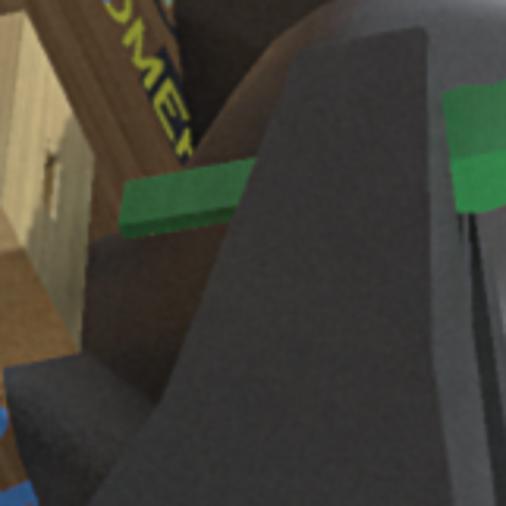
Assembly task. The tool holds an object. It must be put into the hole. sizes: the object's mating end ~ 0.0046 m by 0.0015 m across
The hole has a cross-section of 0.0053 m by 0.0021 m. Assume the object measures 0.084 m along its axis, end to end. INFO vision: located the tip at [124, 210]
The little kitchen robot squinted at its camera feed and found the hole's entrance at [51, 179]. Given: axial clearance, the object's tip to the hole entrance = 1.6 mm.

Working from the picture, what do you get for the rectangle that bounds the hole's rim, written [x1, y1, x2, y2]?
[43, 138, 59, 220]
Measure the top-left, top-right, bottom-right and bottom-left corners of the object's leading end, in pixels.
[125, 180], [132, 195], [124, 241], [117, 226]
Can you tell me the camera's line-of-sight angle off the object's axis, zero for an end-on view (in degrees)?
72°
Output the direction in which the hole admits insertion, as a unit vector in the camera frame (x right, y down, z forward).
[-0.97, 0.21, 0.13]
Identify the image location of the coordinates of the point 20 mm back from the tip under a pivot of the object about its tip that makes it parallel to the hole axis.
[404, 153]
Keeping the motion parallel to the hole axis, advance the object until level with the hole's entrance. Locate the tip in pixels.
[103, 214]
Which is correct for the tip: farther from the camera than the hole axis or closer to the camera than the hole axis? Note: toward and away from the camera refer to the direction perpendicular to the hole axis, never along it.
Farther
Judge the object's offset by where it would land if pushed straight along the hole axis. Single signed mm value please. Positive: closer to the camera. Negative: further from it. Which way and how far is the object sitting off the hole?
-10.8
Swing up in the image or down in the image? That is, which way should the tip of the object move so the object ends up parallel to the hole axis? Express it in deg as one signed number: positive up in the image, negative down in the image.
-1
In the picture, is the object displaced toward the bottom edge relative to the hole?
Yes
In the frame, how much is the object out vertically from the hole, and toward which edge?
3.0 mm, toward the bottom edge
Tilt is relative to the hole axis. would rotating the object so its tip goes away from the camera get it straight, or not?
no
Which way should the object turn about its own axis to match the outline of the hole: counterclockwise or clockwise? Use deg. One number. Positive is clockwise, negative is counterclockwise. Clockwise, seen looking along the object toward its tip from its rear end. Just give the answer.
-5
